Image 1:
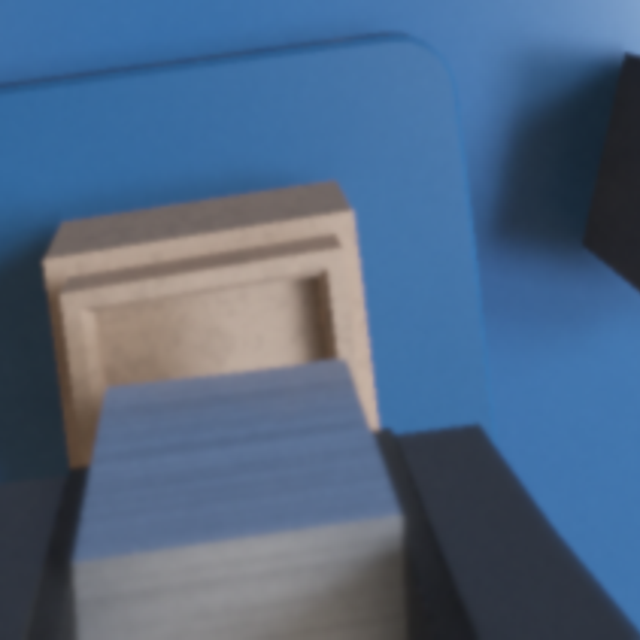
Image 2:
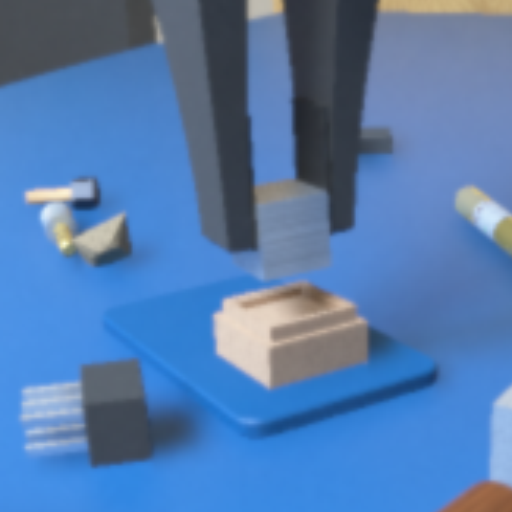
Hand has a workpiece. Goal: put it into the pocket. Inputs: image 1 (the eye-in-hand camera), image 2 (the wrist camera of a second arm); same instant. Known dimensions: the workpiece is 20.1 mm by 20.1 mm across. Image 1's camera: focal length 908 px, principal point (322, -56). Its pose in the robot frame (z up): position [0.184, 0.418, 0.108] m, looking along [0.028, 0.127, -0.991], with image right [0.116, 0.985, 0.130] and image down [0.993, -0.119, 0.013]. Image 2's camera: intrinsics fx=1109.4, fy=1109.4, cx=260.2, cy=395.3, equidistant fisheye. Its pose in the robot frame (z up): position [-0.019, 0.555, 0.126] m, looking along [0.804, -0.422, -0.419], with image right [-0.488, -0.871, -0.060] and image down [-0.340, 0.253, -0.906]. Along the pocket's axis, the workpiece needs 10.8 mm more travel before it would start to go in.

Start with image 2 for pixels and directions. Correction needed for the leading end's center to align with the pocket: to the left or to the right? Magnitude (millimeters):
Right, 1.4 mm

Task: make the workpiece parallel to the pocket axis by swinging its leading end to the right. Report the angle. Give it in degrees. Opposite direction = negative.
-0.8

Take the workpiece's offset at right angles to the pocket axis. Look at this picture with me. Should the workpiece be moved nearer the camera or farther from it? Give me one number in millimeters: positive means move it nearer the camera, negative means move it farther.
+0.9 mm

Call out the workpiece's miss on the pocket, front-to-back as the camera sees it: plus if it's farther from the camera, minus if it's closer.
+0.9 mm

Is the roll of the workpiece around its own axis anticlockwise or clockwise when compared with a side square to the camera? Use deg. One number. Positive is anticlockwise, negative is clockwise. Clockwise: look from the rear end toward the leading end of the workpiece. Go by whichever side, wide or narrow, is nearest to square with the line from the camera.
+25.4

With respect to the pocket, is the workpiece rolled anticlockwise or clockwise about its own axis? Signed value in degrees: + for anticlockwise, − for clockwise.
-3.6
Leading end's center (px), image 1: (234, 489)
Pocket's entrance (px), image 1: (221, 408)
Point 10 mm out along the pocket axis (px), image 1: (223, 469)
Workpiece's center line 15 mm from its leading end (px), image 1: (245, 626)
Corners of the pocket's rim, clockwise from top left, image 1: (92, 316), (319, 278), (345, 496), (120, 541)
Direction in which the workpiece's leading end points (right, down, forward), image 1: [-0.14, -0.03, 0.99]
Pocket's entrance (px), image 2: (288, 302)
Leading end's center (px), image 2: (281, 264)
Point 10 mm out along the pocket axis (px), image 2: (286, 268)
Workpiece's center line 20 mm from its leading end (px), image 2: (276, 193)
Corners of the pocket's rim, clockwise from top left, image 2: (235, 300), (301, 284), (343, 305), (273, 322)
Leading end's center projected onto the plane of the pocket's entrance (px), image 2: (283, 301)
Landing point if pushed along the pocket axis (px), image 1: (231, 421)

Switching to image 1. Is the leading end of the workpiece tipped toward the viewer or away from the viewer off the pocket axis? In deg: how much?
Toward, 0.8°
